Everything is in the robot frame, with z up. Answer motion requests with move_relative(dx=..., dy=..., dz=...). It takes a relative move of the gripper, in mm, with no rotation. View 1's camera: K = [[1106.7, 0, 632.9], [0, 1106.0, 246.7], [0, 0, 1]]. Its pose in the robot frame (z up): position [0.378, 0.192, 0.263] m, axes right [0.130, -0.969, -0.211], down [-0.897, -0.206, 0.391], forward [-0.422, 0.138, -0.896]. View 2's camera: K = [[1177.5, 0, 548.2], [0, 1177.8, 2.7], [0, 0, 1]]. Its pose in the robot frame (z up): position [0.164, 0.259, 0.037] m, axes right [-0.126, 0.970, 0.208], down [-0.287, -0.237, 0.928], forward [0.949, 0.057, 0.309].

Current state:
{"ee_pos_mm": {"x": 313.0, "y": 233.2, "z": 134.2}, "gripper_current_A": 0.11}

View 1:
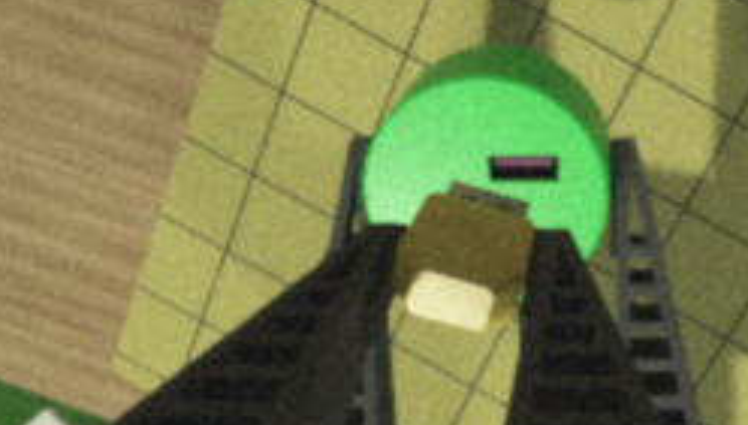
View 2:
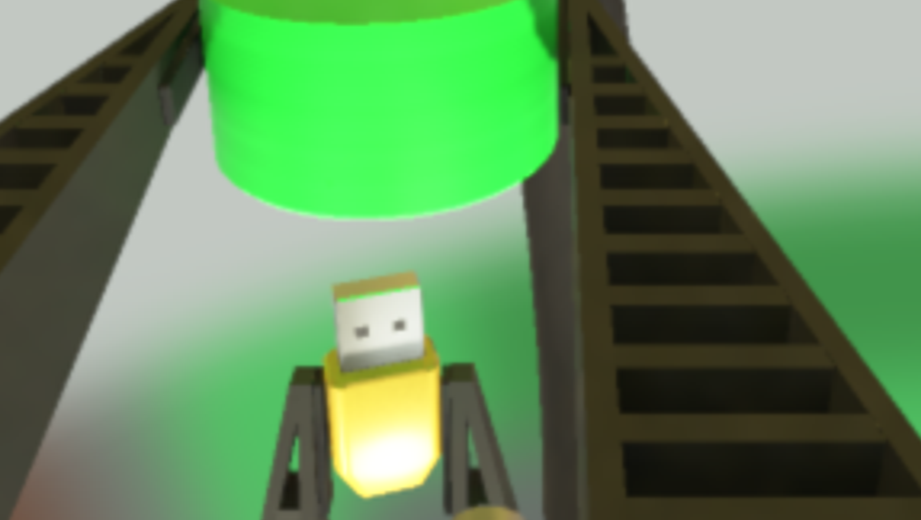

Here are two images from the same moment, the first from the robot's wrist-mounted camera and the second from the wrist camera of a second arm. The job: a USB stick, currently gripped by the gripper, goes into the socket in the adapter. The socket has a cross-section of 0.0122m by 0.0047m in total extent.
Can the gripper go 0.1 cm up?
move_relative(dx=0.0, dy=0.0, dz=1.0)
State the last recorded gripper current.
0.11 A
